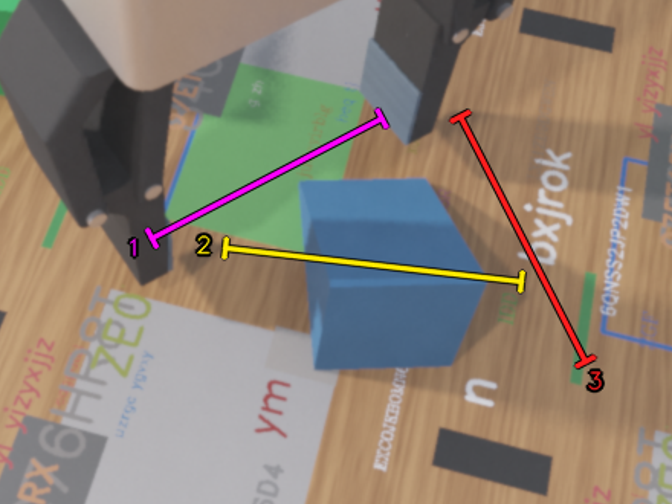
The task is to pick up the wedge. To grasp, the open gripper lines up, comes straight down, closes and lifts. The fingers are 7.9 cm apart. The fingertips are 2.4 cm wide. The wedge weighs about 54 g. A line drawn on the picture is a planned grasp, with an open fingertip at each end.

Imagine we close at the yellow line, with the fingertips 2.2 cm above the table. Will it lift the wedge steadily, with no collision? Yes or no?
Yes
